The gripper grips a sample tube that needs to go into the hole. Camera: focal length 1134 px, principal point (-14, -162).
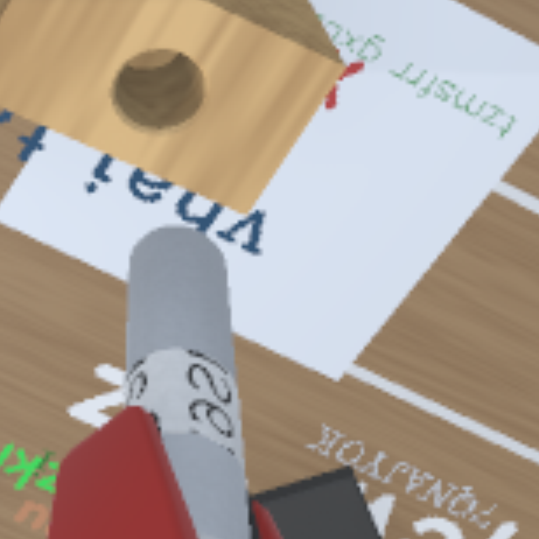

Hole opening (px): (161, 92)
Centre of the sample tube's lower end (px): (177, 261)
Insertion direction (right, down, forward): [0.02, -0.31, 0.95]
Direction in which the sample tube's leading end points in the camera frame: [0.14, -0.31, 0.94]
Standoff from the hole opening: 30.8 mm
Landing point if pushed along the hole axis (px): (144, 107)
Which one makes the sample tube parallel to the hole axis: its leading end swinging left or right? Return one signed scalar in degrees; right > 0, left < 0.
-7
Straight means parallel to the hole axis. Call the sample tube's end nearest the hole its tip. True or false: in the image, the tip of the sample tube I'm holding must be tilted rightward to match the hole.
False
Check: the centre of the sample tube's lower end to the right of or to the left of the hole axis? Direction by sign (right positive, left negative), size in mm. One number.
-2.6
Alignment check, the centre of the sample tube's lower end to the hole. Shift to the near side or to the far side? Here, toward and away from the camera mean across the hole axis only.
Near side
